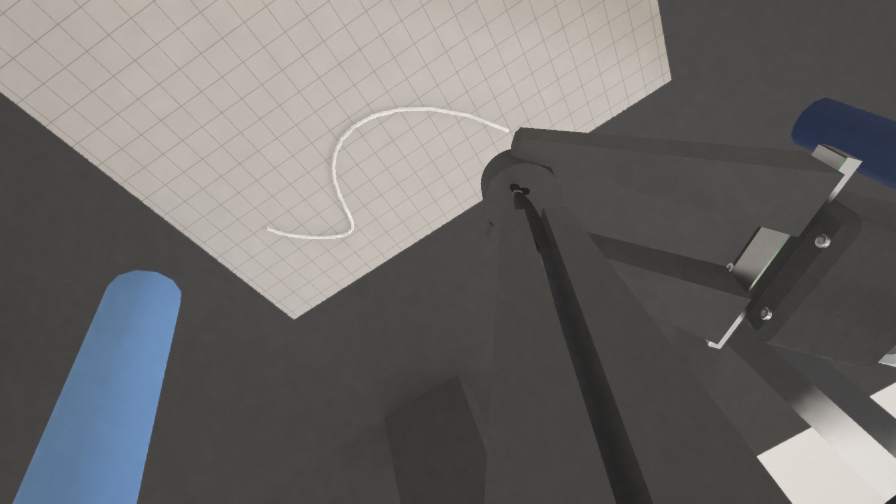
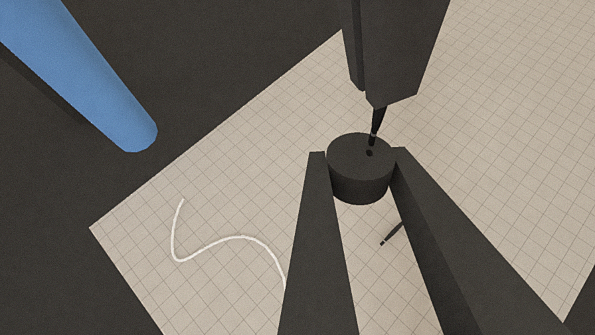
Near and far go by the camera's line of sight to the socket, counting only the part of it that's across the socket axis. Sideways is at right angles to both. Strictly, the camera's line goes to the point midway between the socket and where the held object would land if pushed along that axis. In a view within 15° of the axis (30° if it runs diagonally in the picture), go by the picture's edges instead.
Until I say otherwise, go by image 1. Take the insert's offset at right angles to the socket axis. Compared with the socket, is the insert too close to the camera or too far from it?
Too close

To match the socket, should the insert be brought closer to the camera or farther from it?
Farther

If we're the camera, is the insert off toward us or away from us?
toward us

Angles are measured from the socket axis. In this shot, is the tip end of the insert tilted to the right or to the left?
It's tilted to the left.

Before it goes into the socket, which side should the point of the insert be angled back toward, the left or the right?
It should be angled back toward the right.

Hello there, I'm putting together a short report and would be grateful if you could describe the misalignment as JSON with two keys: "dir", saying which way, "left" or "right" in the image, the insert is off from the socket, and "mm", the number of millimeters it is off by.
{"dir": "left", "mm": 2.9}

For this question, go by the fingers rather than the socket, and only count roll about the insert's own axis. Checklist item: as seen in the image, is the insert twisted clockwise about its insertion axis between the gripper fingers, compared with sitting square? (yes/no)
Yes

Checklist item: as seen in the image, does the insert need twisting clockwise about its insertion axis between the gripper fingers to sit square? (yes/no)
No

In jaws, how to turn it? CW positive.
-14°
